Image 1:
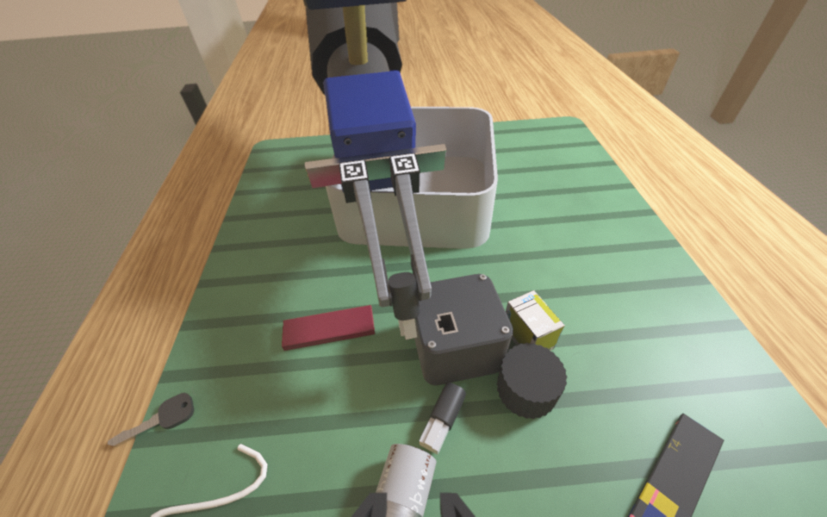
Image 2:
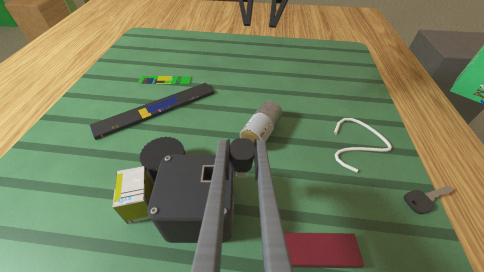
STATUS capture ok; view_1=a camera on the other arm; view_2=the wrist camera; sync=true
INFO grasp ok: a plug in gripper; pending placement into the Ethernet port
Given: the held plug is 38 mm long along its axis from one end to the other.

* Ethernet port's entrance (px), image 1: (447, 323)
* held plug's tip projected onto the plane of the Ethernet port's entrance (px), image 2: (240, 171)
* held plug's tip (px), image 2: (240, 170)
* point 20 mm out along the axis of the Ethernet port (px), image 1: (448, 303)
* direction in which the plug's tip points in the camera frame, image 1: [0.11, 0.84, 0.54]
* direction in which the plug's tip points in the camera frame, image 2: [-0.03, 0.45, 0.89]
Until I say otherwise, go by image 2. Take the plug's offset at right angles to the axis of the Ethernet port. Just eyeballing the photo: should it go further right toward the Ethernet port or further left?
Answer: It should go further left.
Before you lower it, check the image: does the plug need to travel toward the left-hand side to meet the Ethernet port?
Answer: Yes
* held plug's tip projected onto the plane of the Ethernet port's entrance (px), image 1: (409, 333)
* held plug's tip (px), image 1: (409, 331)
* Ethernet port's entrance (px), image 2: (208, 173)
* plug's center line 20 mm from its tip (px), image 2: (241, 159)
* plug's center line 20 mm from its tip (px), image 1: (405, 305)
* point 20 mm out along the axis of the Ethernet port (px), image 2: (205, 156)
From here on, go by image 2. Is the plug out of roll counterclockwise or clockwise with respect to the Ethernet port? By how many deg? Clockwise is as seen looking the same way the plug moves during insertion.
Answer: 0.0°
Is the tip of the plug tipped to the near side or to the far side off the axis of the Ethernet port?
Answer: far side
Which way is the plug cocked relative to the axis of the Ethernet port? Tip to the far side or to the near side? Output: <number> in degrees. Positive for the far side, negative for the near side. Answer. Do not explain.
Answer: +15.0
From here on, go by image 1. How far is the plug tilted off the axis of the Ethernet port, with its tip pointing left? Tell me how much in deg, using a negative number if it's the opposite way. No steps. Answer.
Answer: -4.0
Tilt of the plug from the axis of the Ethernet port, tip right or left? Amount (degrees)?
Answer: 4.0° right
